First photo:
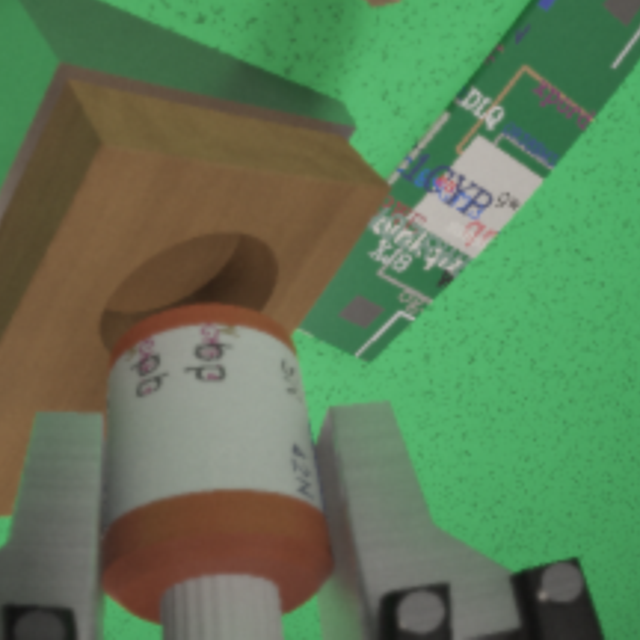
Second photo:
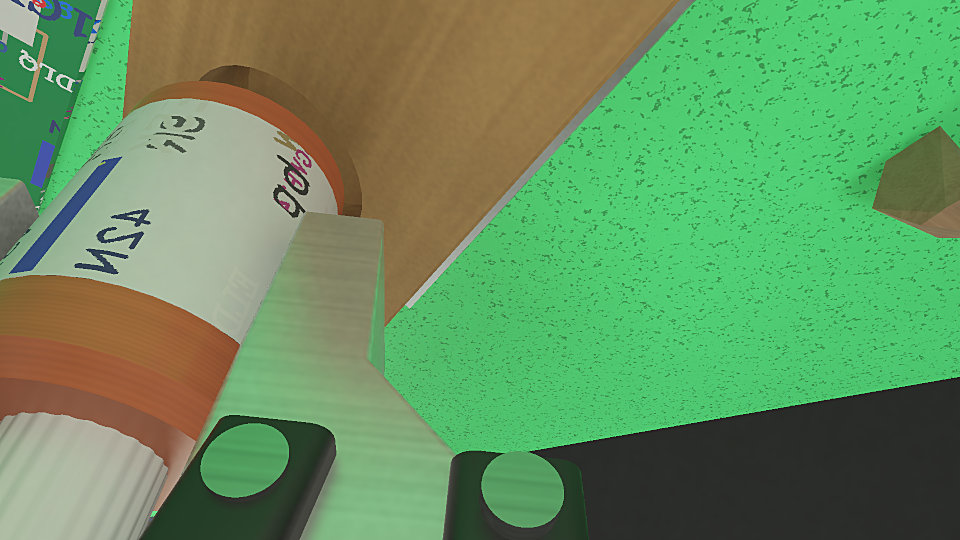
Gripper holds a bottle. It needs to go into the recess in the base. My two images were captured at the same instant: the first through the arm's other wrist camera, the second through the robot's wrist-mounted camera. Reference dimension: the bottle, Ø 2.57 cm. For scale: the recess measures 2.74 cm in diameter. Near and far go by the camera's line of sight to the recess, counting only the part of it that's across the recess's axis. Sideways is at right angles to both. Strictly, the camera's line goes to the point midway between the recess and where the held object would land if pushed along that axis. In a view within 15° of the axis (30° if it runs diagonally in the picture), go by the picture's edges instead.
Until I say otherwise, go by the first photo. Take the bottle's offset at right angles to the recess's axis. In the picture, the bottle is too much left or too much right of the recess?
Too much left
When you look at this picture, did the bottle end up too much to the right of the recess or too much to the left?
left
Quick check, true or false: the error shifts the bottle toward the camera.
False
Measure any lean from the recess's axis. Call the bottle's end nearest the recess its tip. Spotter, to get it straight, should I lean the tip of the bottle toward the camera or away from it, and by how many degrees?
Toward the camera, 10°
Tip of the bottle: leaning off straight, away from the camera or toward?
Away
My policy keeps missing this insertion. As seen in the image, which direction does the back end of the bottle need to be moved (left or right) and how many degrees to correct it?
Right, 19 degrees
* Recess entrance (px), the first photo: [191, 304]
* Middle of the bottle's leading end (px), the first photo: [202, 355]
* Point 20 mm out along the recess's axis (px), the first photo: [254, 409]
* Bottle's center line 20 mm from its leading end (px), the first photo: [211, 474]
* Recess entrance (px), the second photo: [274, 165]
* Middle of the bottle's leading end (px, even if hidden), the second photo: [242, 168]
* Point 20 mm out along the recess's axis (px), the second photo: [159, 254]
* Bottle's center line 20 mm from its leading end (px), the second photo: [174, 291]
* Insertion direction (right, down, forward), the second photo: [0.41, -0.61, 0.68]
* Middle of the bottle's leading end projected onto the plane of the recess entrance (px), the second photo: [276, 143]
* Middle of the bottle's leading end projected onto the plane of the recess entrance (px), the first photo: [183, 322]
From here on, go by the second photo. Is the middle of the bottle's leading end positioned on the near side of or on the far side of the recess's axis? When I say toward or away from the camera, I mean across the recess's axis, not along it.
Near side
